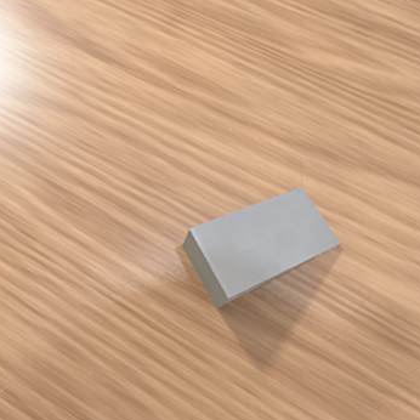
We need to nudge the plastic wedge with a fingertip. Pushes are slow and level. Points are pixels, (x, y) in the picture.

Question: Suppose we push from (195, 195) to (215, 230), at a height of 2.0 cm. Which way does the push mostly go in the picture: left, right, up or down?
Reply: down

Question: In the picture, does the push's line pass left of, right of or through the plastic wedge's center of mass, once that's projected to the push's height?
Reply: Left of it

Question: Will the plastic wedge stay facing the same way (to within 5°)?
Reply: No
